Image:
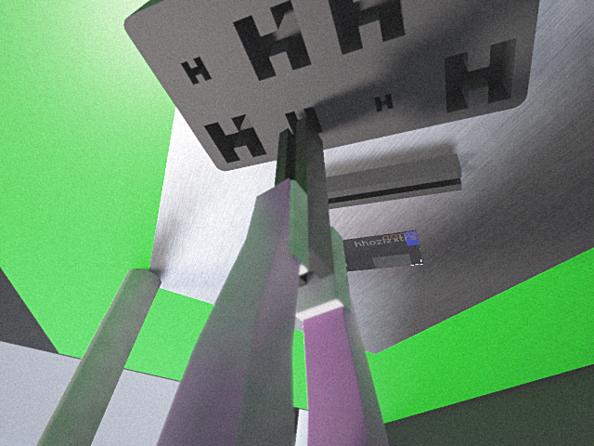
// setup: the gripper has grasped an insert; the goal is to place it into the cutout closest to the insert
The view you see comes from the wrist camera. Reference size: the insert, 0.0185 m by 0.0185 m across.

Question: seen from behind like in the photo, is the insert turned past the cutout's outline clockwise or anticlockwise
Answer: anticlockwise
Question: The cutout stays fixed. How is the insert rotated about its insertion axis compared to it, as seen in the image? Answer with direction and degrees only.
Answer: counterclockwise 14 degrees
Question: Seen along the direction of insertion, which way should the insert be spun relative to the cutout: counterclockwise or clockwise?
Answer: It should be spun clockwise.
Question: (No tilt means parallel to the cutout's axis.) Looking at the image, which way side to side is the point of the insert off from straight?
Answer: Left
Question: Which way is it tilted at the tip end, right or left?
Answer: left
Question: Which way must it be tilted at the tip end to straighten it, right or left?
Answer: right
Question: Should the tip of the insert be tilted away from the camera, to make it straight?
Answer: No
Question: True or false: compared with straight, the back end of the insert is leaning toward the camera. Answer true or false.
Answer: true
